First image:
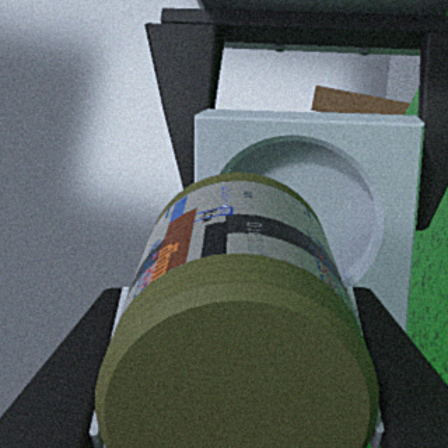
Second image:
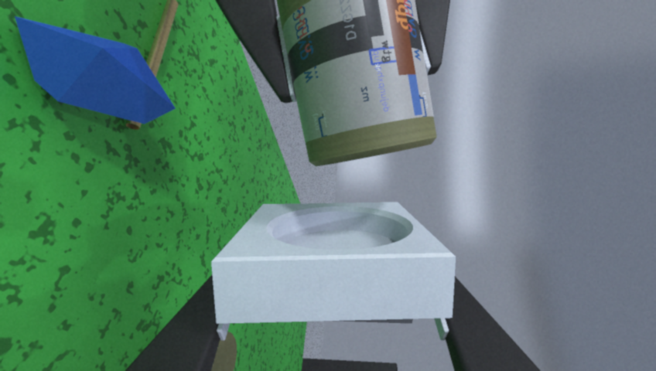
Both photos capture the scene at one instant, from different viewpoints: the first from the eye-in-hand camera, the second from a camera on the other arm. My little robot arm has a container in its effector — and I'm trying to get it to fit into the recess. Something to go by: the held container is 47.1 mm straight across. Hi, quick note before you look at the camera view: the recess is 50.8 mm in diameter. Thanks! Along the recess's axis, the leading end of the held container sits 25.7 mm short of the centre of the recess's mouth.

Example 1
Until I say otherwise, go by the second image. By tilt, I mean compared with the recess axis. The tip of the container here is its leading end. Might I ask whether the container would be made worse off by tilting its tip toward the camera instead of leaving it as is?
Yes
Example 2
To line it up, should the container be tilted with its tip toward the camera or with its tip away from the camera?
Tilt it 3.4° with its tip away from the camera.
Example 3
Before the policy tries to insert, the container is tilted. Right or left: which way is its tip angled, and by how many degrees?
Right, 10.7 degrees
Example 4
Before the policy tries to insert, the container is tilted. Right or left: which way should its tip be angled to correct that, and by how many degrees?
Left, 10.7 degrees
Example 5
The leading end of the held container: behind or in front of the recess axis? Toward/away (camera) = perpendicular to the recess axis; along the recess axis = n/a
Behind
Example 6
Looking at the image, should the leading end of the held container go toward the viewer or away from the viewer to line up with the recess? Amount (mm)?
Toward, 3 mm
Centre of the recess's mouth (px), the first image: [292, 222]
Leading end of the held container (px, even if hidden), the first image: [238, 253]
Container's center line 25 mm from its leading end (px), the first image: [238, 303]
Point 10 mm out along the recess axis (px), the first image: [289, 233]
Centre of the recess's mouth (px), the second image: [339, 223]
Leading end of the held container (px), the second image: [371, 155]
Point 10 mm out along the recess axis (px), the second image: [339, 197]
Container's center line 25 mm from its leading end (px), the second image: [359, 88]
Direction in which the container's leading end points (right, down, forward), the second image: [0.19, 0.98, 0.09]
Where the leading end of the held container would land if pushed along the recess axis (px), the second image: [371, 221]
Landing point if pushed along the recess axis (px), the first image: [253, 224]
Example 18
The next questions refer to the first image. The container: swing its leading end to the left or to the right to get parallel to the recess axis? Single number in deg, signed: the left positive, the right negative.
-11.2
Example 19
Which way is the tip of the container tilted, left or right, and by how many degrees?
Left, 11.2 degrees
